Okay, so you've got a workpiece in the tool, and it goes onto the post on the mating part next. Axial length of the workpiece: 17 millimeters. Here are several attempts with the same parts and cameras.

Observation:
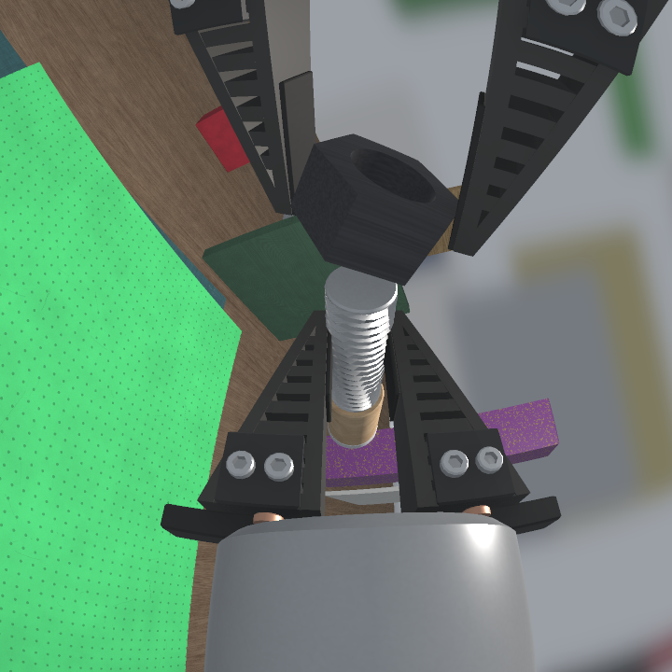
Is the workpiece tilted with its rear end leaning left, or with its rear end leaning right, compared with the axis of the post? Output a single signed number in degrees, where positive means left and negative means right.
-22
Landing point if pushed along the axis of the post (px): (360, 273)

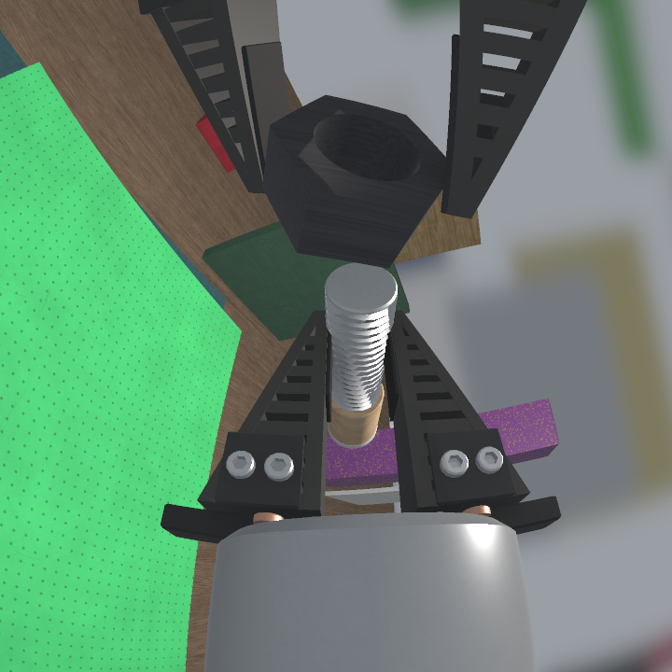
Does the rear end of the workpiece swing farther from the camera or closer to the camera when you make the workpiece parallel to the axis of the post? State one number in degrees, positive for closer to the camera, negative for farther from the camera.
-15
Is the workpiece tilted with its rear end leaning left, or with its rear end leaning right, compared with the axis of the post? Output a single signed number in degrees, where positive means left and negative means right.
-15
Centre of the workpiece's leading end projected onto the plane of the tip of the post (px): (344, 280)

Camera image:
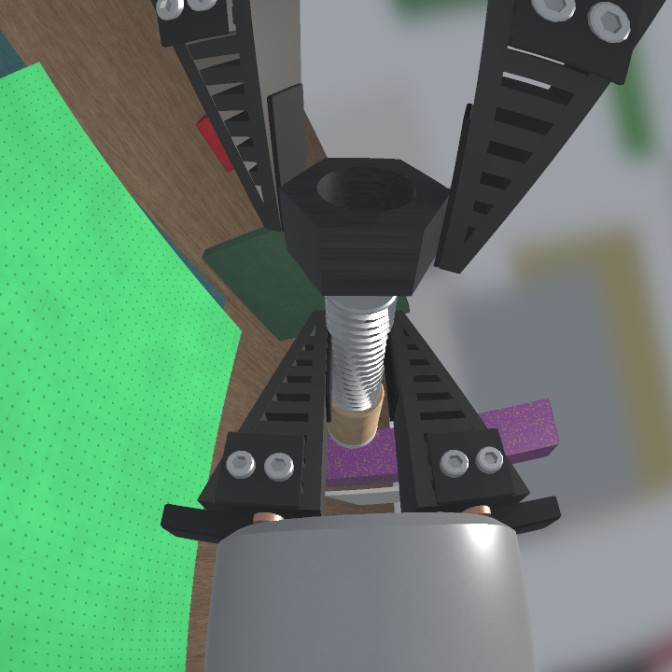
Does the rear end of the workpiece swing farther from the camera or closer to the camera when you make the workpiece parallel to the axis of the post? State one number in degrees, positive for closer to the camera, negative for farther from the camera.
0
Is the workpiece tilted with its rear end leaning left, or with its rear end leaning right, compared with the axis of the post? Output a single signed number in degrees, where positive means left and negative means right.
0
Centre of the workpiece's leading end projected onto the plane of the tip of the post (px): (361, 284)

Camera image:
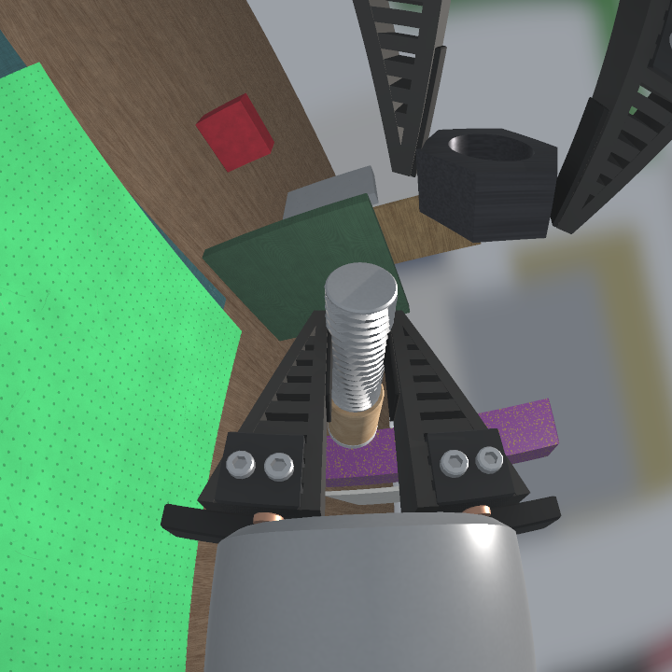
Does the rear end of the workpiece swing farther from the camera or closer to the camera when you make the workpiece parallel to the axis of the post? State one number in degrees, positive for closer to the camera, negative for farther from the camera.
1
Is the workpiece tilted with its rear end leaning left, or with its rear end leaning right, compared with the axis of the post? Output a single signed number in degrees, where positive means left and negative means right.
10
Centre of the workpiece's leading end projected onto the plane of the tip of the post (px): (470, 265)

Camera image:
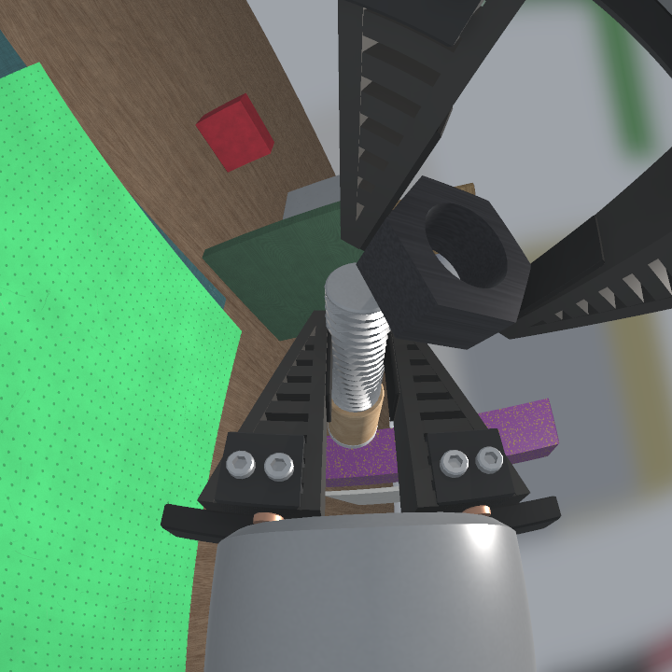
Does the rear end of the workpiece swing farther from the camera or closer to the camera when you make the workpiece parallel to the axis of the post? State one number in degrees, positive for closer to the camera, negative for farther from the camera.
-13
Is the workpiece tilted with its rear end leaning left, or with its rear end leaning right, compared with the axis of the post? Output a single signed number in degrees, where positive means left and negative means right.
-20
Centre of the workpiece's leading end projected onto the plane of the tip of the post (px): (423, 302)

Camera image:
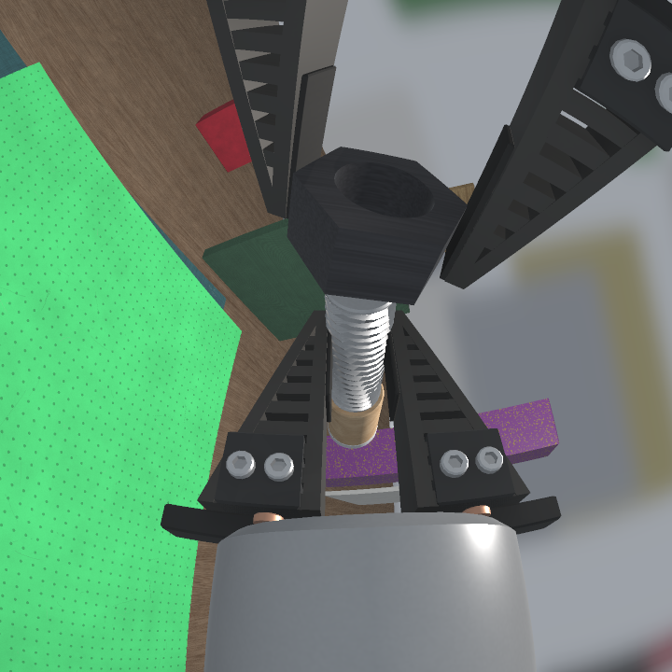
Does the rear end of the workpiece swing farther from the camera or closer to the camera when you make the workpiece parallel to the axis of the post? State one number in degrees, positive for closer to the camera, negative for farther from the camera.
-3
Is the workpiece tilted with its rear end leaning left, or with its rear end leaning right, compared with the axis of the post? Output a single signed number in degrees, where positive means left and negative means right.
-10
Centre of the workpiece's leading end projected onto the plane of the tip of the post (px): (364, 289)

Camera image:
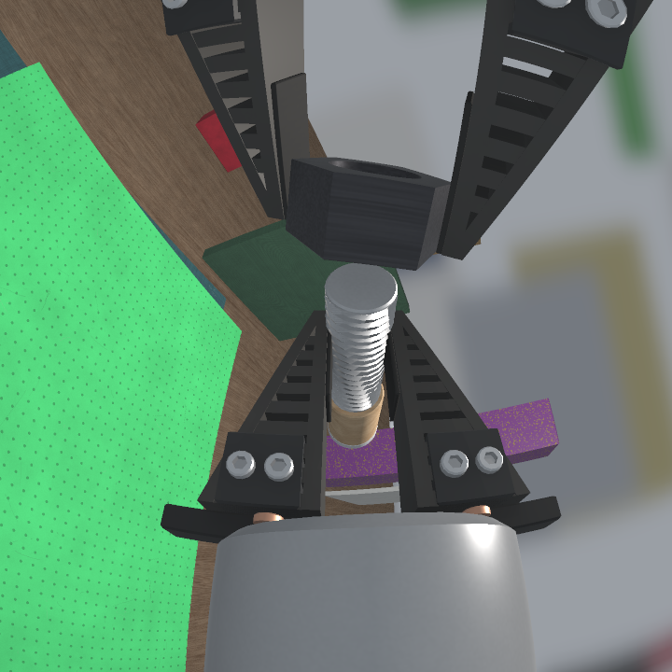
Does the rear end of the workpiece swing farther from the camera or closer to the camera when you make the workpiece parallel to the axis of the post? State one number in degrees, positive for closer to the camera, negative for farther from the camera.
18
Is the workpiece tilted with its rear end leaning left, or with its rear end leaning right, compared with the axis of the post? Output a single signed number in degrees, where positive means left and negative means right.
-6
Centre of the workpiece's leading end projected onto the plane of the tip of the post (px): (361, 283)

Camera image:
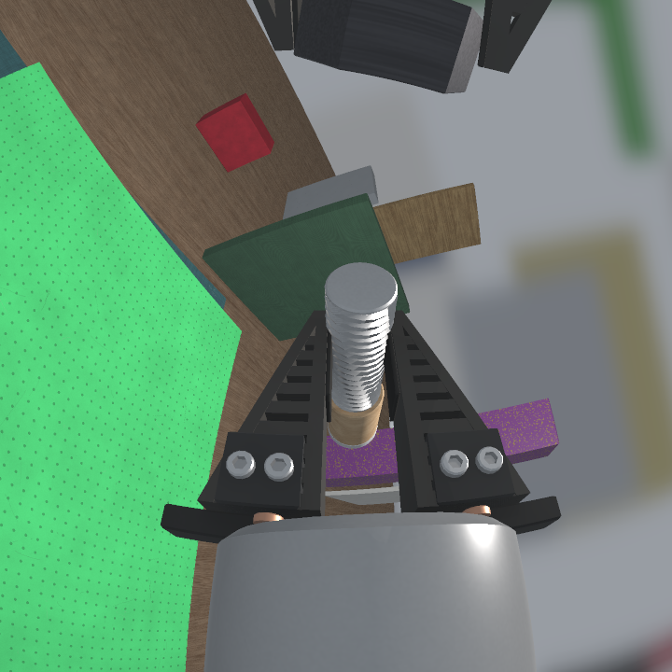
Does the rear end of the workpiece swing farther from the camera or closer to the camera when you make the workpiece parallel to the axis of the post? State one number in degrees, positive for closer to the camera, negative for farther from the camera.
2
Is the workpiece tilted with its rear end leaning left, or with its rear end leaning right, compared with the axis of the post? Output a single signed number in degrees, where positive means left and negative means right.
-10
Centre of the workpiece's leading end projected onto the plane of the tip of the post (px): (371, 258)
